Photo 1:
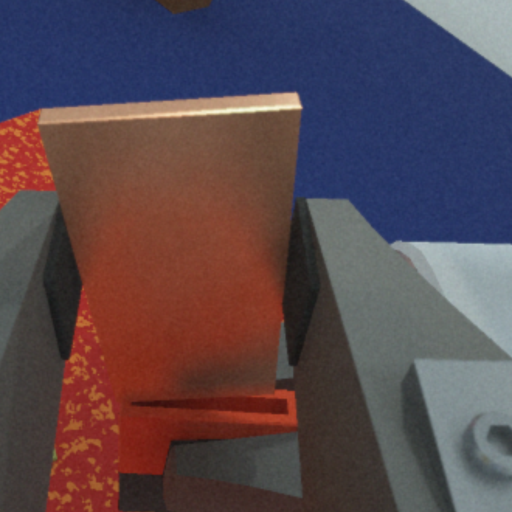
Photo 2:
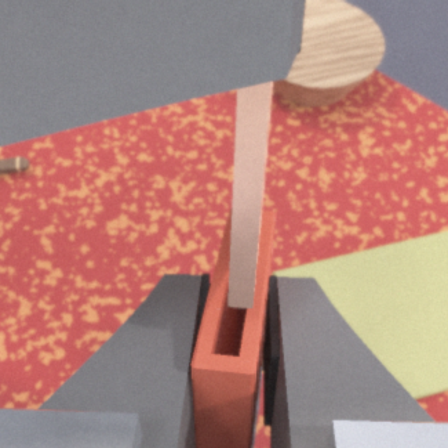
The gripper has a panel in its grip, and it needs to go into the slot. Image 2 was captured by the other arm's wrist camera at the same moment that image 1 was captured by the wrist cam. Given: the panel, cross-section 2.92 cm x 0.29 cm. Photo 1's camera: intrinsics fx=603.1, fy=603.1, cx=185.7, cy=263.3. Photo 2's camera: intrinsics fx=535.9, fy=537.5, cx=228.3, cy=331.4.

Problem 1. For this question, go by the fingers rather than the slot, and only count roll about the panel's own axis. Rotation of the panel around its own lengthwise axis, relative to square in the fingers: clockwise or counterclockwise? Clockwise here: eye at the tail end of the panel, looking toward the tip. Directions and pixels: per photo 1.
Counterclockwise

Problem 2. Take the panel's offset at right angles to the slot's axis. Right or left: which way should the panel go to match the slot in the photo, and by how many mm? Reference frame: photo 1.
Right, 3 mm

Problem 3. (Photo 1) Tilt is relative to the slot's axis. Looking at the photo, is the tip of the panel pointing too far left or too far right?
It's pointing too far right.

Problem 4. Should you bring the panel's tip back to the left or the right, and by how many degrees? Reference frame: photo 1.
The left, 8°

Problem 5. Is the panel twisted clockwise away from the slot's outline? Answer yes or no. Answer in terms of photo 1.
No

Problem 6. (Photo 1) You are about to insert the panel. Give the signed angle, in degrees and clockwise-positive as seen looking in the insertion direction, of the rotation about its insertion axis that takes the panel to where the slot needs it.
+2°
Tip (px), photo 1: (194, 392)
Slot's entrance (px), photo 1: (210, 402)
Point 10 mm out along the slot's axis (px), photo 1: (216, 374)
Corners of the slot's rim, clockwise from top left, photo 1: (132, 389), (286, 398), (288, 414), (130, 405)
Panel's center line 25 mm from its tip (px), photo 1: (187, 309)
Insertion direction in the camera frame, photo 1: [-0.09, 0.67, 0.74]
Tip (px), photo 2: (248, 249)
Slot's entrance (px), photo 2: (240, 275)
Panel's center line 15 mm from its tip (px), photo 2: (255, 137)
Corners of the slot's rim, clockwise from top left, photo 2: (240, 214), (262, 216), (239, 357), (210, 353)
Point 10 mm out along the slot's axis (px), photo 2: (242, 211)
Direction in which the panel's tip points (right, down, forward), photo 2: [-0.04, 0.80, 0.60]
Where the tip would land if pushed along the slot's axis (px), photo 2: (247, 261)
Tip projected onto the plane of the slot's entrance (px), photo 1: (193, 398)
